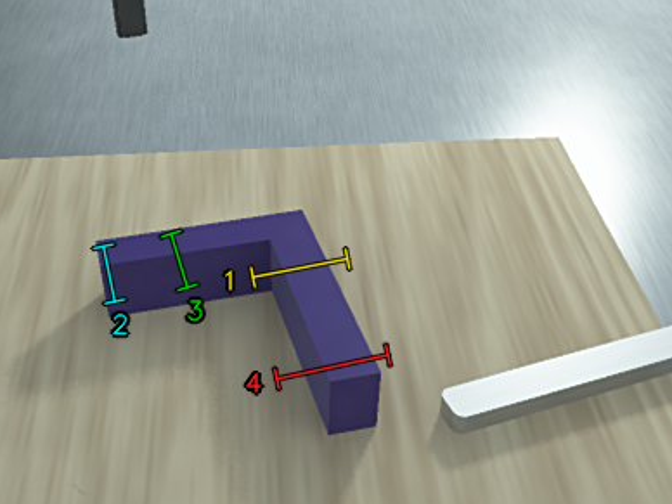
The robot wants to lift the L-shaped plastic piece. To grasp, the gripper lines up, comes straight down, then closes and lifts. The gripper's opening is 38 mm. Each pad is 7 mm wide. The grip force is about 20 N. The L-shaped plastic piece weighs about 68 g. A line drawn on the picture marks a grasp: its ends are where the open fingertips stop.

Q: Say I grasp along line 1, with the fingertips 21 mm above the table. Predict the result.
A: It's held firmly, and lifts cleanly.
